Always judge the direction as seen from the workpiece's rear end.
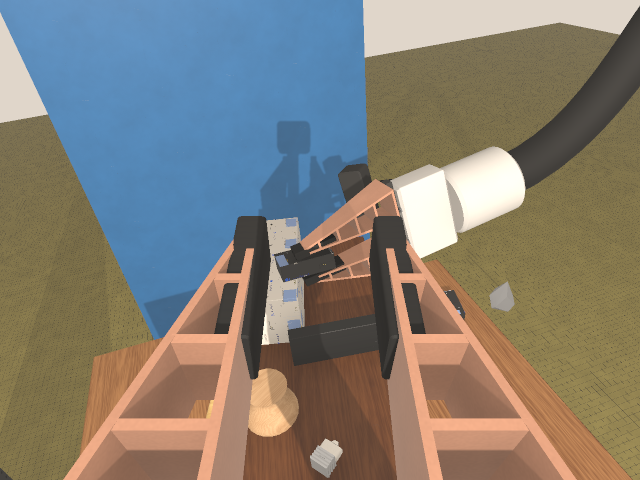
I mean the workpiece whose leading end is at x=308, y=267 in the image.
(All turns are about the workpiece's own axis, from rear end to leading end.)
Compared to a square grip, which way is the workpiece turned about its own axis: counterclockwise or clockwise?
Counterclockwise
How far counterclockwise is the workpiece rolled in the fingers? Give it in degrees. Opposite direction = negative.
9.2
